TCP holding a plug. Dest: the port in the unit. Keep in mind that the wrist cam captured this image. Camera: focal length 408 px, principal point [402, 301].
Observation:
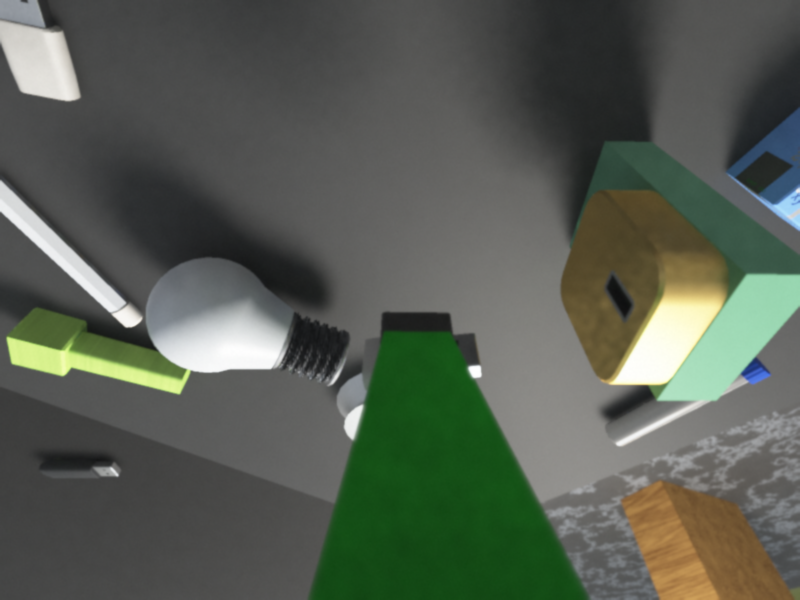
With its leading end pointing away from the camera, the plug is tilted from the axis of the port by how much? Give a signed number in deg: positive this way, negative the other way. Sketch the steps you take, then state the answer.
If it were straight, the plug would be seen about 79° from end-on
It's seen about 85° from end-on
Its back end leans 85 - 79 = 6° farther from the camera, so its leading end points closer to the camera
Answer: -6
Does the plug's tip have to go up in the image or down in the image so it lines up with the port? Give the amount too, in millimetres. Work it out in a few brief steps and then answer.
Leading end at [477, 353], port at [618, 295]
Gap along the axis ≈ 34.7 mm
Pushed straight in, it lands at [606, 355]
Its miss has a component of 59.4 px down in the image
Scale that way ≈ 3.81 px/mm
Offset = 59.4 / 3.81 = 15.6 mm
Answer: 15.6 mm up
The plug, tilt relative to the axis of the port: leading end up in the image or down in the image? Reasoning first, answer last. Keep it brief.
Leading end at [477, 353]
30 mm back along its center line: [368, 363]
If it were straight, that would be at [366, 352]
The difference has a component of 11.8 px down in the image
At about 3.71 px/mm, that's 11.8 / 3.71 = 3.2 mm
Its back end leans asin(3.2 / 30) = 6° that way, so its leading end points up in the image
Answer: up
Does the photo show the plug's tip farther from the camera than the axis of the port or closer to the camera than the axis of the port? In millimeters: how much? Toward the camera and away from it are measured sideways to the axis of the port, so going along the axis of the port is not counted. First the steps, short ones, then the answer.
Leading end at [477, 353], port at [618, 295]
Gap along the axis ≈ 34.7 mm
Pushed straight in, it lands at [606, 355]
Its miss has a component of 13.5 px farther from the camera
Scale that way ≈ 2.02 px/mm
Offset = 13.5 / 2.02 = 6.7 mm
Answer: 6.7 mm farther
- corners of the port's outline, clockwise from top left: [612, 273], [632, 304], [625, 319], [606, 287]
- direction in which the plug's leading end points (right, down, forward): [0.99, -0.10, -0.09]
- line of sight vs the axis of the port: 61°
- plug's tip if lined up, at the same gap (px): [483, 294]
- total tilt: 9°
